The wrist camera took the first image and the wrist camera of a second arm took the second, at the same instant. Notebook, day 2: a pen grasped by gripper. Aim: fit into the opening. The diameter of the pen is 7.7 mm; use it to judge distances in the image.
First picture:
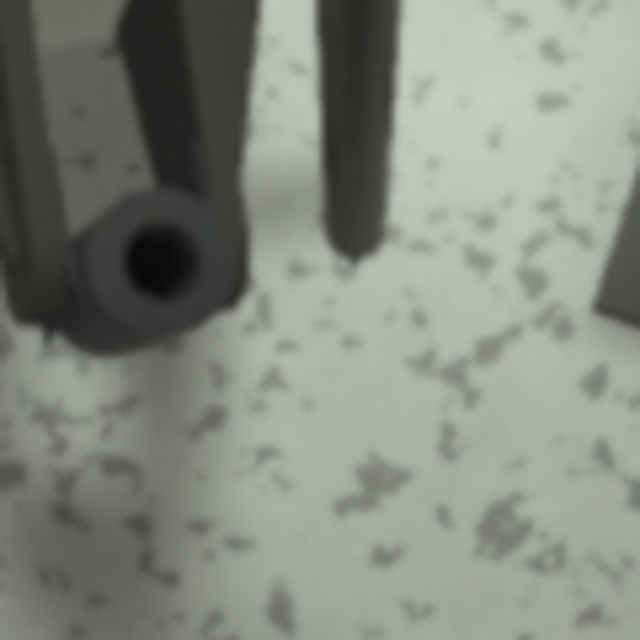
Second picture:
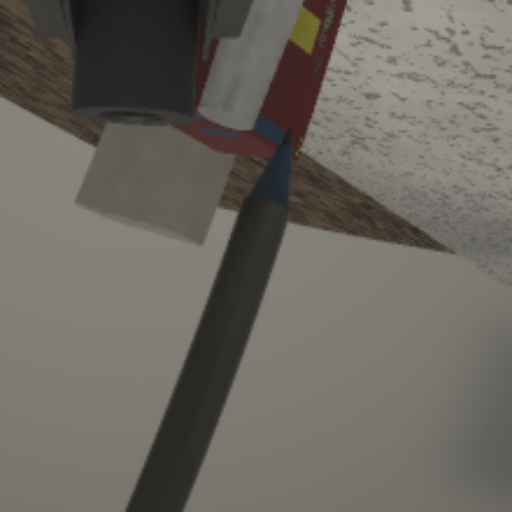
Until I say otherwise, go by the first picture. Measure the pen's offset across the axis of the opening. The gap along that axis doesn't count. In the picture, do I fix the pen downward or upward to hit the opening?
Fix it upward in the picture.
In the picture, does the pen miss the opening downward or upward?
It misses downward in the picture.
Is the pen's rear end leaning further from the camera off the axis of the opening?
no
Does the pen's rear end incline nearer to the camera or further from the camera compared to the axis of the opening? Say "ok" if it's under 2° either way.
nearer
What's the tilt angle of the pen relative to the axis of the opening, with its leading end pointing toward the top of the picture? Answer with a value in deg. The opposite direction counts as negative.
-17
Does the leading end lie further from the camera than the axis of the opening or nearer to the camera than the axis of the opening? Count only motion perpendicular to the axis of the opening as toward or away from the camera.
further
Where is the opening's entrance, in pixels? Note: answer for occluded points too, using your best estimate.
(162, 261)
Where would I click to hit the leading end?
(354, 263)
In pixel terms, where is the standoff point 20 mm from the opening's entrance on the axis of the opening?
(202, 239)
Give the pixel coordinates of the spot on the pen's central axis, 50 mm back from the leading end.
(356, 120)
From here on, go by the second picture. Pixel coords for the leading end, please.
(291, 128)
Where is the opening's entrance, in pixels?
(132, 116)
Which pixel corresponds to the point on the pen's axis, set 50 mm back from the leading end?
(184, 434)
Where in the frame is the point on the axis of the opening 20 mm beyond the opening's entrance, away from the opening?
(124, 246)
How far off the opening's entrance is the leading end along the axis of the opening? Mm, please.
0 mm
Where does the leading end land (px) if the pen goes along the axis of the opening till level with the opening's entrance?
(291, 126)
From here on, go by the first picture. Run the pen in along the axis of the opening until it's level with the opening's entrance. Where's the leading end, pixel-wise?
(353, 263)
